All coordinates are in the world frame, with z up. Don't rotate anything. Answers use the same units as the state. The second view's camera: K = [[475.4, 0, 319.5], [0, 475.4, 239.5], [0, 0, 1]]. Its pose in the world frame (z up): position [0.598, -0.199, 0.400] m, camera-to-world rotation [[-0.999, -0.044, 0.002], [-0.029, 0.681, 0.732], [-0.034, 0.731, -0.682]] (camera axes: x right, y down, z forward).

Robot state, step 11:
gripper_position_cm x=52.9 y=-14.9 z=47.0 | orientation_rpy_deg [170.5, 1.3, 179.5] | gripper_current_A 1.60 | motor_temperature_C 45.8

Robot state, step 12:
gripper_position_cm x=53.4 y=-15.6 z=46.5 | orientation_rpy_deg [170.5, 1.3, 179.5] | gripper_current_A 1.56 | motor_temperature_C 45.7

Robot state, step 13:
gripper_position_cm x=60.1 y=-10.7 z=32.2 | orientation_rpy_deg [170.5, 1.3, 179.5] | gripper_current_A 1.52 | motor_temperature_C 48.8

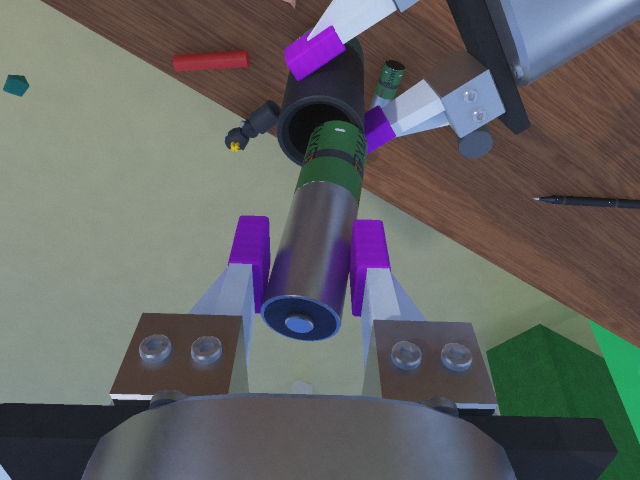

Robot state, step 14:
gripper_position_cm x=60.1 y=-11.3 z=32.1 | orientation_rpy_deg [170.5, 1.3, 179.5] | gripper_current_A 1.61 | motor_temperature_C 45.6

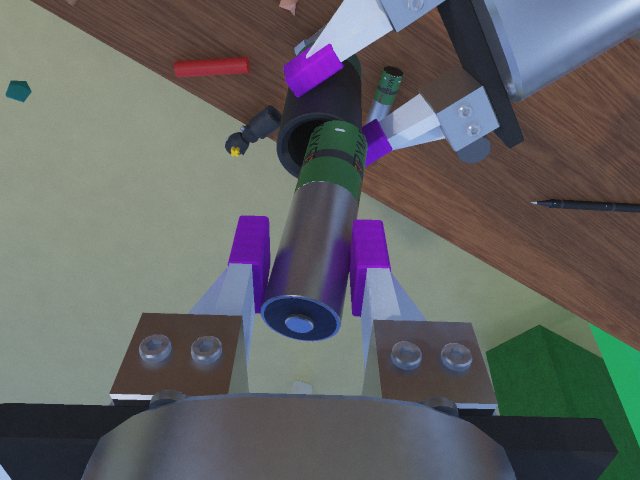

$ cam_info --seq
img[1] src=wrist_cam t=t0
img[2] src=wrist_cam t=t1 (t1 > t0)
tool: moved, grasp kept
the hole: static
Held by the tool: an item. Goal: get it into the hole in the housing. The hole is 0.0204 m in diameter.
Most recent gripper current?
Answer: 1.61 A

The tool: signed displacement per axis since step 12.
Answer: x=6.7 y=4.3 z=-14.4
